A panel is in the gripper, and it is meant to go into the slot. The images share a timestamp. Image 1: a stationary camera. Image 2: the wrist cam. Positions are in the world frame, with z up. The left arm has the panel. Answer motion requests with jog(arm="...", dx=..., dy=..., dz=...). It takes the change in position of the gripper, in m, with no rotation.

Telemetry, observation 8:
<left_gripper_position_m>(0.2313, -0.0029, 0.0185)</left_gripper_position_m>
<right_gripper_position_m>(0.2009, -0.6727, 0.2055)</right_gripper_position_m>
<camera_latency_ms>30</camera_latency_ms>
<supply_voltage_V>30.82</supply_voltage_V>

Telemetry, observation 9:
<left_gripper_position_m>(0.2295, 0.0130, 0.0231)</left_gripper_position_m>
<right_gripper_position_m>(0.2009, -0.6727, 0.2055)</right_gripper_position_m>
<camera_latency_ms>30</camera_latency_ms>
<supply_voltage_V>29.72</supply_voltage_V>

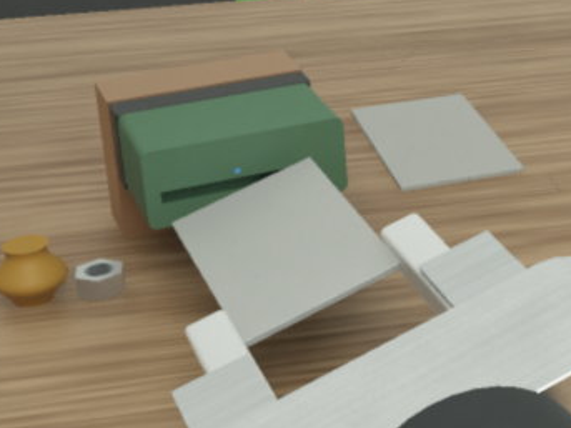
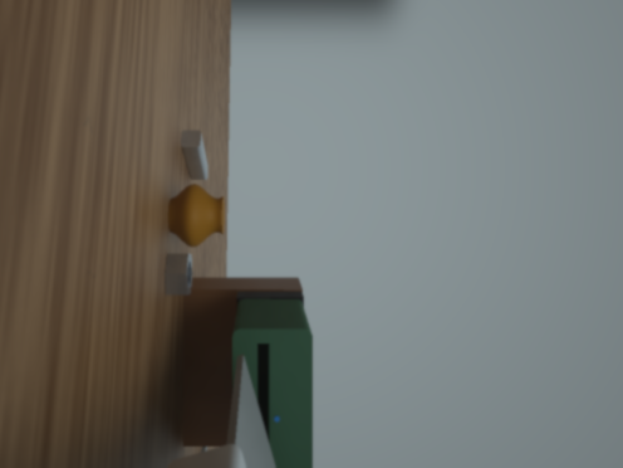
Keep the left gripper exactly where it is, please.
jog(arm="left", dx=0.0000, dy=0.0000, dz=0.0000)
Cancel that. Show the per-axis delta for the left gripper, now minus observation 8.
(-0.0018, 0.0159, 0.0046)
